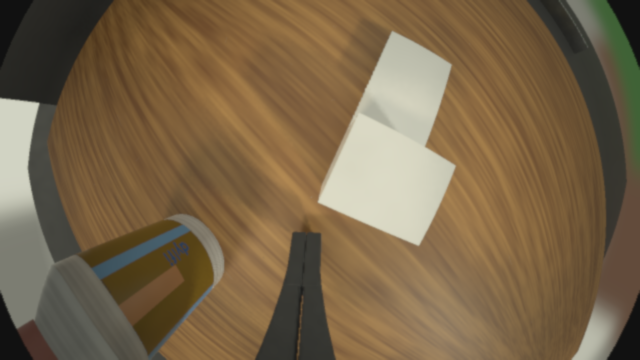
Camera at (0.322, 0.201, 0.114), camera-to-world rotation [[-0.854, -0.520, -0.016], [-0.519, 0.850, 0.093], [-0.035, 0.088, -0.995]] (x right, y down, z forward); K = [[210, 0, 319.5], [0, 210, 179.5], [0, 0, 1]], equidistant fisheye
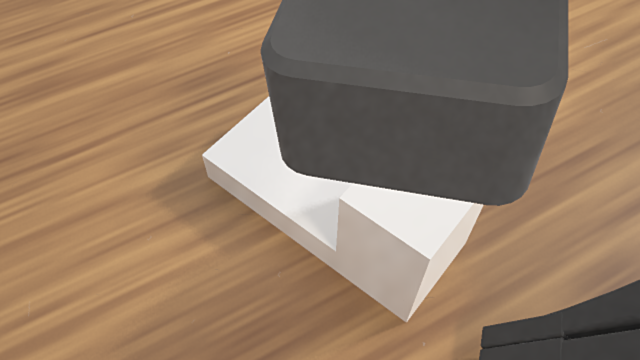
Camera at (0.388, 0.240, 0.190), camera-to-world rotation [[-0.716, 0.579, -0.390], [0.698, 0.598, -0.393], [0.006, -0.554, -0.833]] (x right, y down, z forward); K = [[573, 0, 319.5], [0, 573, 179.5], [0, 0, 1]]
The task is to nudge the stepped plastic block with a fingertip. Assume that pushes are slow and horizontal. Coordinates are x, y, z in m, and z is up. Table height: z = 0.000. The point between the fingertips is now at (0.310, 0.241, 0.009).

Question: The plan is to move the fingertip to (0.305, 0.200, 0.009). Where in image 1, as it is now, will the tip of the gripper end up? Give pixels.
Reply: (357, 177)

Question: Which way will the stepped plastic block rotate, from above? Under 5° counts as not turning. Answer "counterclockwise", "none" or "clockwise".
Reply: none

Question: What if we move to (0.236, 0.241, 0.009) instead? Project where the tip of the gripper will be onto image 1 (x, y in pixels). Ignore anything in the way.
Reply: (409, 292)
